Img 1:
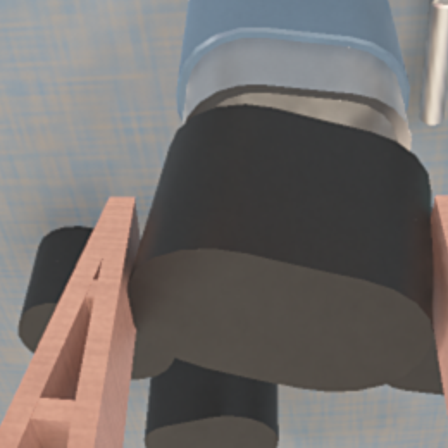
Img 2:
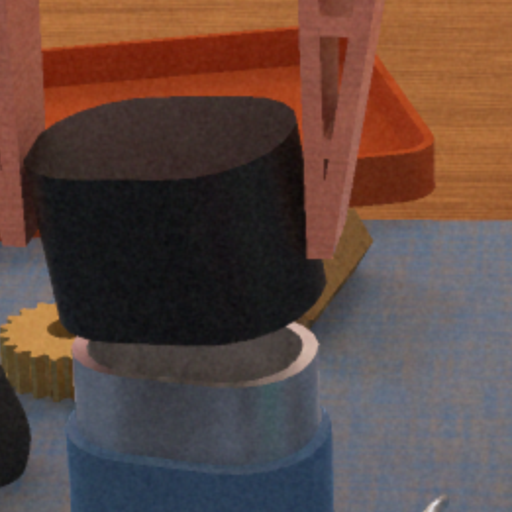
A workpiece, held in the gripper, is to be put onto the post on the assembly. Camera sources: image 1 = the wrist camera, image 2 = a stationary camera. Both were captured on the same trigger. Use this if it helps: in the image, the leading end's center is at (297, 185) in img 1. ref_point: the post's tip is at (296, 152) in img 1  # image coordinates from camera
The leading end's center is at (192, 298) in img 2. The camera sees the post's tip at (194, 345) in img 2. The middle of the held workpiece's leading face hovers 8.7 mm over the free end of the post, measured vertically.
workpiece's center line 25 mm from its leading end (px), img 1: (281, 302)
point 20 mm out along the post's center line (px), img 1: (300, 232)
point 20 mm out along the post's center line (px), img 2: (189, 236)
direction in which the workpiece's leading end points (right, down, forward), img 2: [0.18, 0.91, 0.37]
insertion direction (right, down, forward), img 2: [0.04, 0.94, 0.35]
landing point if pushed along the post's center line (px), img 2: (194, 345)
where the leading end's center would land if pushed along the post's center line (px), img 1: (295, 151)
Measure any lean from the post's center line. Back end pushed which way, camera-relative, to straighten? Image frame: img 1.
Toward the camera.
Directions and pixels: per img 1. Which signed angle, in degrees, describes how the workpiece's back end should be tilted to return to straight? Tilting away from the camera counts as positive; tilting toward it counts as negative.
-3°
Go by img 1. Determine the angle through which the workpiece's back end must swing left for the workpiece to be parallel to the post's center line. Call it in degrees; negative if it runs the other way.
-8
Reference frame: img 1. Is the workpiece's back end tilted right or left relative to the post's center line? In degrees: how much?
left, 8 degrees
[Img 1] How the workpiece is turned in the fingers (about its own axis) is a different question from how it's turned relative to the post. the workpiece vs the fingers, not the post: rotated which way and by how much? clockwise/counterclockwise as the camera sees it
clockwise, 12°
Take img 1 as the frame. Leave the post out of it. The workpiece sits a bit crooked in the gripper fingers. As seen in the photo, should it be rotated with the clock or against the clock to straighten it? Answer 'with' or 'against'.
against
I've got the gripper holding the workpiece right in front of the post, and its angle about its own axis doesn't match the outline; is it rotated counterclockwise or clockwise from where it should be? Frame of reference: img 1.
It's rotated 5° clockwise from where it should be.
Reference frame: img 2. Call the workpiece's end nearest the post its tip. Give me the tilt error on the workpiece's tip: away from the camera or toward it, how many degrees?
Away from the camera, 2°
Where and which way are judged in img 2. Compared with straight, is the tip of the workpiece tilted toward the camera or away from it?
The tip is tilted 2° away from the camera.
